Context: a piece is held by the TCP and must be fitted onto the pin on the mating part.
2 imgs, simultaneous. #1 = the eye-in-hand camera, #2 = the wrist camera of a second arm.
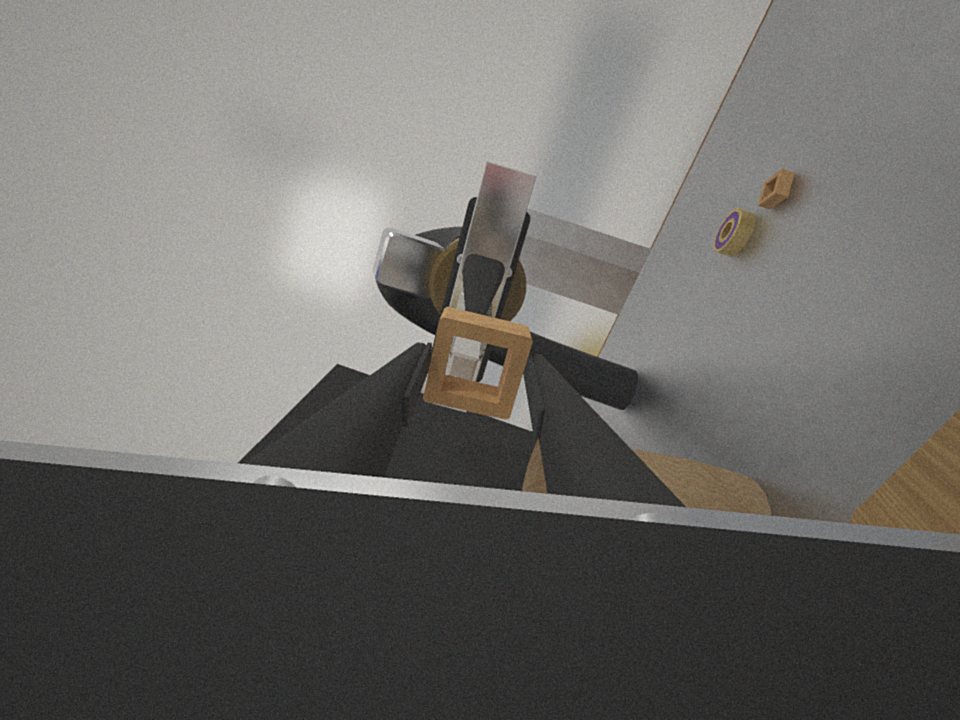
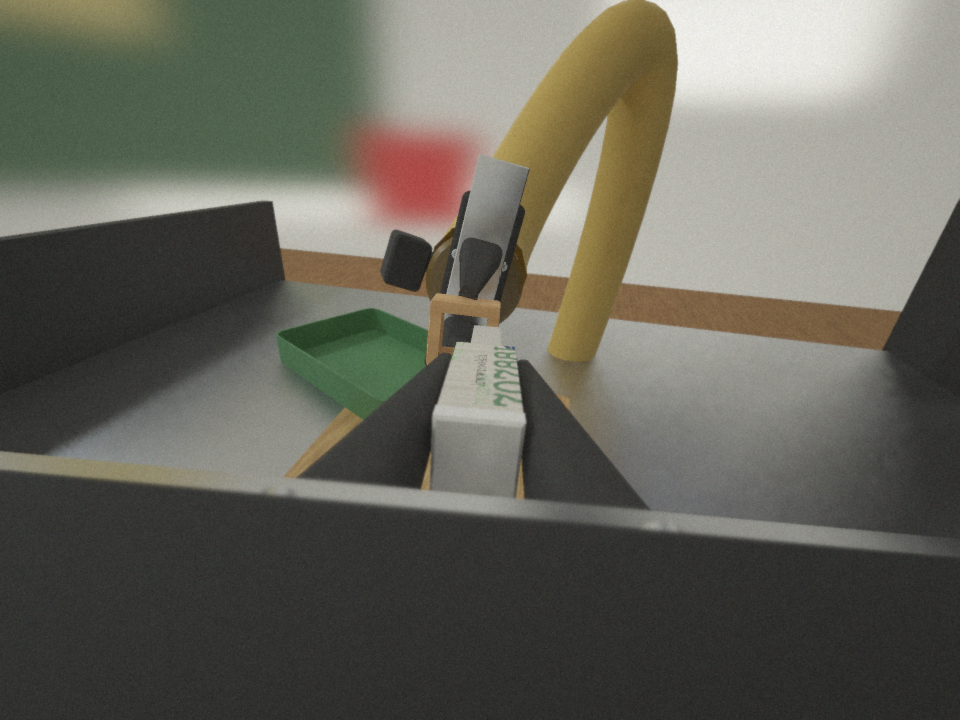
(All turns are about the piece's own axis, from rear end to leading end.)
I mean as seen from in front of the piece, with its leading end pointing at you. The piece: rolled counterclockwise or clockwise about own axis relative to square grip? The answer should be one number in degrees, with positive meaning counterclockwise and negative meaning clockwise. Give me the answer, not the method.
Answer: 8
